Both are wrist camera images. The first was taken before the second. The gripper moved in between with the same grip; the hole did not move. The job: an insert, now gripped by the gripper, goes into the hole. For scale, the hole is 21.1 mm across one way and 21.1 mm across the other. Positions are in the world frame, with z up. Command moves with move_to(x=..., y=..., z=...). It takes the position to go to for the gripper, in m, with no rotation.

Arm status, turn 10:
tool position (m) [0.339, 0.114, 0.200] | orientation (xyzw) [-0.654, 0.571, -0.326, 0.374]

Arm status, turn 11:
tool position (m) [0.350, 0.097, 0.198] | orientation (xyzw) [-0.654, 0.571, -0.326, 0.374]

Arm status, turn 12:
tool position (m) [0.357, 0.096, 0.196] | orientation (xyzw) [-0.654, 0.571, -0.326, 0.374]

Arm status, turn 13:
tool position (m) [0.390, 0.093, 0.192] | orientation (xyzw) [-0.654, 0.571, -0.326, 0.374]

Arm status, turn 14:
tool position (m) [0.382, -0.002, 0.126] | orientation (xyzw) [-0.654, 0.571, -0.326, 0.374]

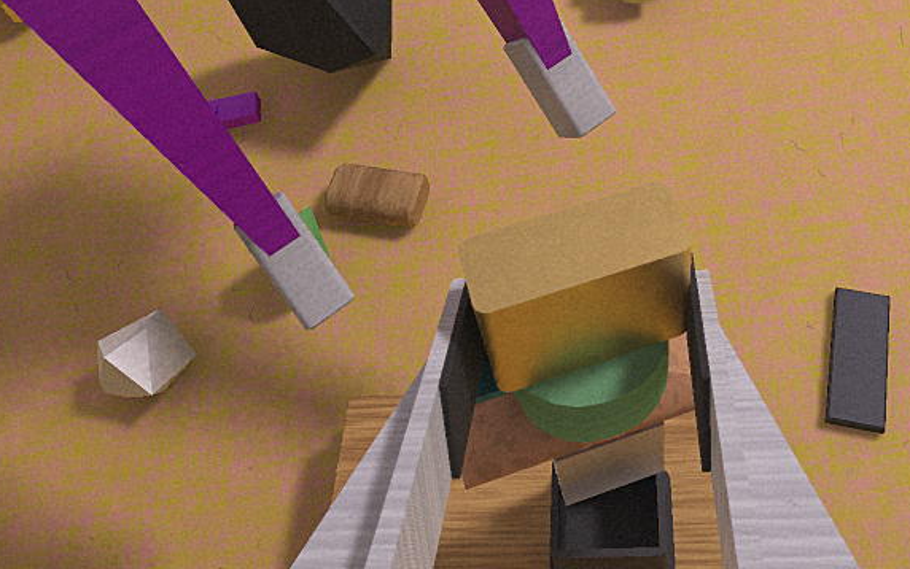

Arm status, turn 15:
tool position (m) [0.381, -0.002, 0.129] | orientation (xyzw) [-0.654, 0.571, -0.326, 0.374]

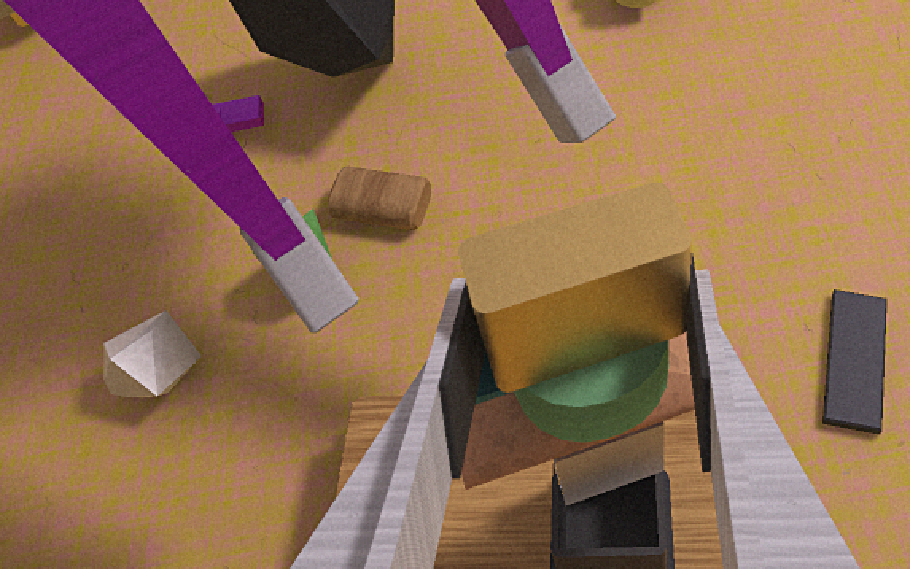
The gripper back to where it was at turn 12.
move_to(x=0.357, y=0.096, z=0.196)
